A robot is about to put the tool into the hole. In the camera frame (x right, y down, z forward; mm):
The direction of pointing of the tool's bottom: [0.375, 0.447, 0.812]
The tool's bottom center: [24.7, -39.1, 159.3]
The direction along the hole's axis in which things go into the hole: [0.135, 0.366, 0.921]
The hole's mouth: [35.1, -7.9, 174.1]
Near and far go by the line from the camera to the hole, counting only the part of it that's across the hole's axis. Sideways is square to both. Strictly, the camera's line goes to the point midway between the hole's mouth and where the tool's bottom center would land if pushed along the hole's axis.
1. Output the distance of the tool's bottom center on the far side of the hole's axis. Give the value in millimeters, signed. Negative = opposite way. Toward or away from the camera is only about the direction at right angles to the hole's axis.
+22.6
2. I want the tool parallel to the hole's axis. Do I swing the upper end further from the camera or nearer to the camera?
Nearer
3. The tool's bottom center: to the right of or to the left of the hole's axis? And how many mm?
Left, 9.6 mm
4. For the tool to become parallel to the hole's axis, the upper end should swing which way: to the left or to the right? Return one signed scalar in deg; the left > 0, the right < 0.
-15
